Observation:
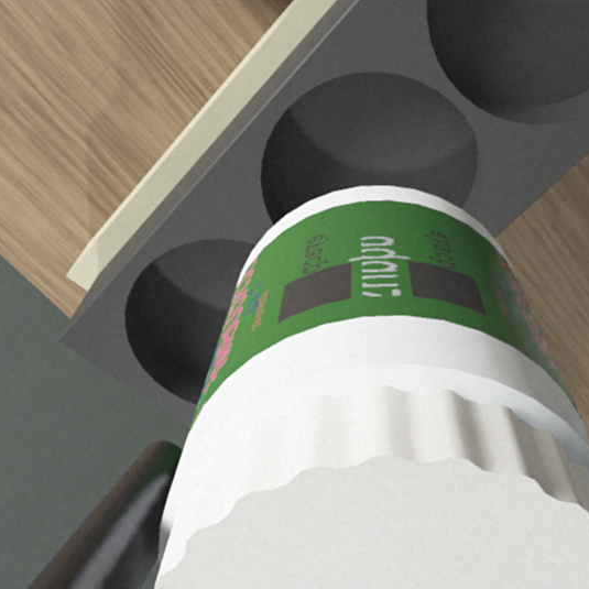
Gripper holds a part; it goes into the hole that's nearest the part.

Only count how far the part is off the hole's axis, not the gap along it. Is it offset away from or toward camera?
Toward
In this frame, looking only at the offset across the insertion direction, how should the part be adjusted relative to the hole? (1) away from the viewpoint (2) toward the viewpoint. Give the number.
1
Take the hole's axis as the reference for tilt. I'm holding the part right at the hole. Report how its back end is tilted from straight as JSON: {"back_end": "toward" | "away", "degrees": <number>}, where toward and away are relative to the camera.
{"back_end": "toward", "degrees": 5}
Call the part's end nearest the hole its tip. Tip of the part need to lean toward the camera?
Yes
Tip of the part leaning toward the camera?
No
